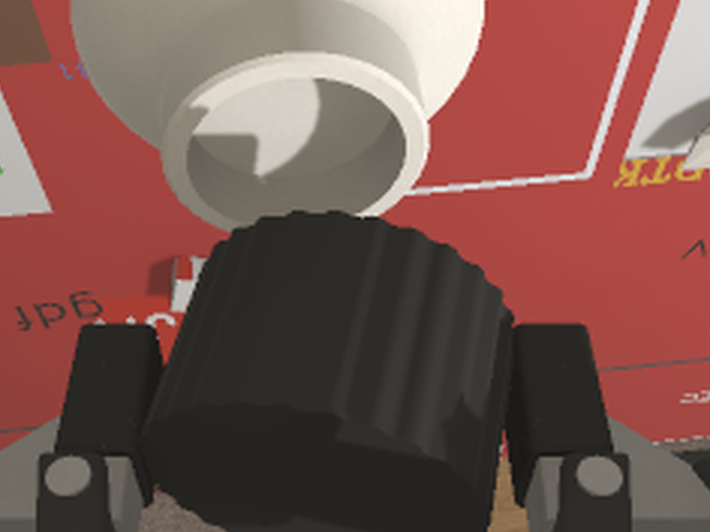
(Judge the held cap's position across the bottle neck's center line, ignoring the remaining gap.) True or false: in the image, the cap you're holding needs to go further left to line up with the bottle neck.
True

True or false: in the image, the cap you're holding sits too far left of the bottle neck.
False

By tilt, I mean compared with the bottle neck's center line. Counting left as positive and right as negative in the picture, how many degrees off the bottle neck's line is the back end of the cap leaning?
18°

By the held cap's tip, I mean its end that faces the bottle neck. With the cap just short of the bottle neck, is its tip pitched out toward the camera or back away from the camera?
Back away from the camera

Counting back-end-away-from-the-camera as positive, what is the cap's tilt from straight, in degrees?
-4 degrees

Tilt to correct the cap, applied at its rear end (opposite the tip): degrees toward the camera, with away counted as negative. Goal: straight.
-4°

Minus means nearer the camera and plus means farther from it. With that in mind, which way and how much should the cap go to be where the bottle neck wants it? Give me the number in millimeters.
-9.3 mm
